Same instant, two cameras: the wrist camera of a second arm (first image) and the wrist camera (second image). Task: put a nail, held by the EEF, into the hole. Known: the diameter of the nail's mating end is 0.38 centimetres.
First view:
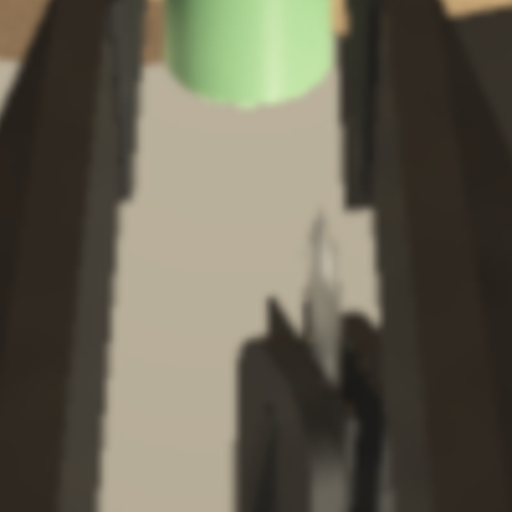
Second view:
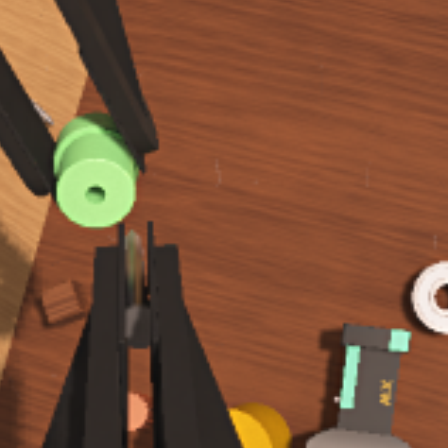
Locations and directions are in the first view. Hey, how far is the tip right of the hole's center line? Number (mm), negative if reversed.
8.0
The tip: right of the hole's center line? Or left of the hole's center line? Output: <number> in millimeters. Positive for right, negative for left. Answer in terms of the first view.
8.0
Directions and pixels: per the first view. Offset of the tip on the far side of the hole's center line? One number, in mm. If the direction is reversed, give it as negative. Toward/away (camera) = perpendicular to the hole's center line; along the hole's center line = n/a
1.2
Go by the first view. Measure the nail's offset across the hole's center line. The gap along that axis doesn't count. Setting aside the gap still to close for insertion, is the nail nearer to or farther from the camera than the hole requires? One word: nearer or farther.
farther
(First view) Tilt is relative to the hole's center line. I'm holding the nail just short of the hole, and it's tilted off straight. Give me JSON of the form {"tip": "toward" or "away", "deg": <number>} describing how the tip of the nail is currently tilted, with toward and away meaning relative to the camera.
{"tip": "away", "deg": 4}
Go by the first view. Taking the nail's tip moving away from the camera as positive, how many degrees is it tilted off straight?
4°
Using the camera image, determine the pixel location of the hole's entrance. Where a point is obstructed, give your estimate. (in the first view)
(247, 60)
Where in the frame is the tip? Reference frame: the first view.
(319, 208)
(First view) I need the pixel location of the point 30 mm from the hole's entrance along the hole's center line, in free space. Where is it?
(250, 276)
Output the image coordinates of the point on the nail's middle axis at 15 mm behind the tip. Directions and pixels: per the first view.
(325, 313)
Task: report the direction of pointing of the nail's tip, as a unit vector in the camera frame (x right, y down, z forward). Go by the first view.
[-0.07, -0.92, -0.38]
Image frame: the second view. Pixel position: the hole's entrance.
(95, 194)
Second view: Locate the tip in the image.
(131, 231)
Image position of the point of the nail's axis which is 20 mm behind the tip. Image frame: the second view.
(135, 275)
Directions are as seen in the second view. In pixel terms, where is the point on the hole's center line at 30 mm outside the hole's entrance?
(93, 264)
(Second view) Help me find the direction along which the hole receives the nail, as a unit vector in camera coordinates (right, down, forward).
[-0.03, -0.56, 0.83]
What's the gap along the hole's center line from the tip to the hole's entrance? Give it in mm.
20.9 mm
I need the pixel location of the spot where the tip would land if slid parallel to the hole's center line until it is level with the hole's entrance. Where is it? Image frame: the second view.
(129, 185)
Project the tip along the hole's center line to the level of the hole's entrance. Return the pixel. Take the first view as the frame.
(321, 54)
